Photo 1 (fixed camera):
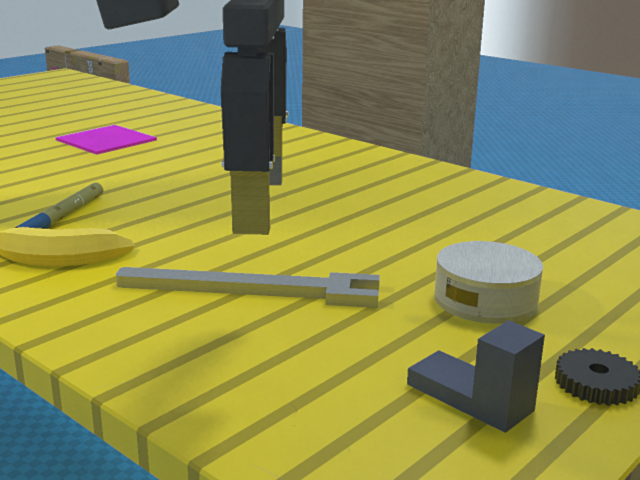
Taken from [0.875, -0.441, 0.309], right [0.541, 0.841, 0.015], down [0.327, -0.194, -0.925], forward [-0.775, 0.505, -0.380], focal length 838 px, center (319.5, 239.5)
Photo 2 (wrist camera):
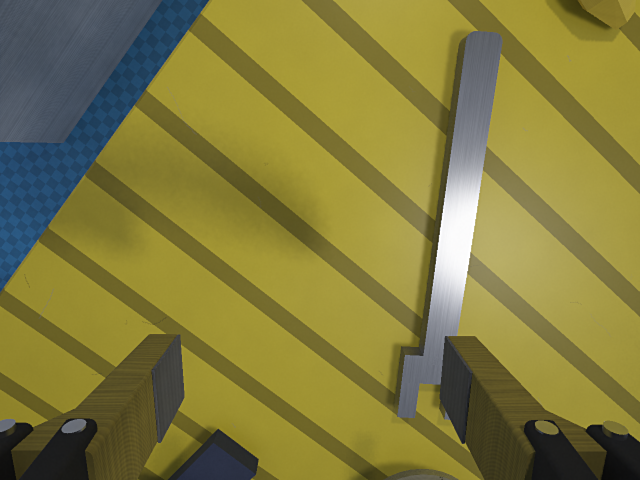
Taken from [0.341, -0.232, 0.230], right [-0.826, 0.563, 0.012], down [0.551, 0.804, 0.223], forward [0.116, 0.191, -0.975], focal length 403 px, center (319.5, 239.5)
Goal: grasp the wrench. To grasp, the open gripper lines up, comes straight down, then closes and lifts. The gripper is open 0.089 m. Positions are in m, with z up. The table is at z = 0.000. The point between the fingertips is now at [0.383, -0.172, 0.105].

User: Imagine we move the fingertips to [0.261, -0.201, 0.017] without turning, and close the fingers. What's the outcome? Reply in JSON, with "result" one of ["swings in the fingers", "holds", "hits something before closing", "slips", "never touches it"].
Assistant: {"result": "never touches it"}
